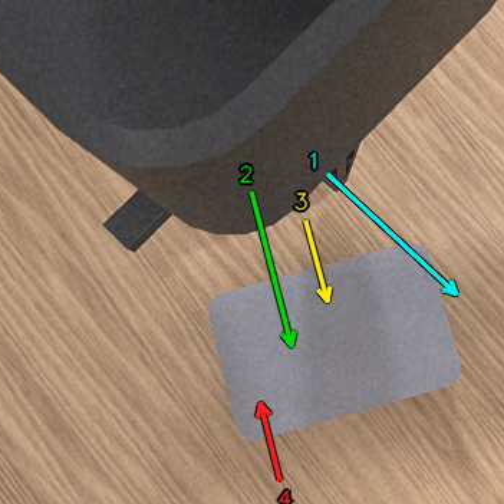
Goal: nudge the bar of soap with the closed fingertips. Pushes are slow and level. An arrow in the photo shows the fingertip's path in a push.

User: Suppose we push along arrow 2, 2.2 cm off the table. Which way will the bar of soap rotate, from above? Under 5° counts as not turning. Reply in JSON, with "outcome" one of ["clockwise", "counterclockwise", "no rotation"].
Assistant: {"outcome": "counterclockwise"}
